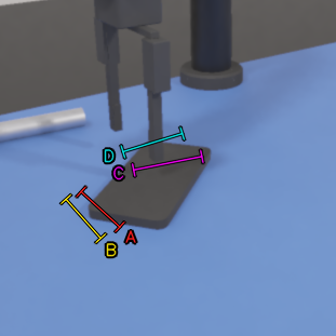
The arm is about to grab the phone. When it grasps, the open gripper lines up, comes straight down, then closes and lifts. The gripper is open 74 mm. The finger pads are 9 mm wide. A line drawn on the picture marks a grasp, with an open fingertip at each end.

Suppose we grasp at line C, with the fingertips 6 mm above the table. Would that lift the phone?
No
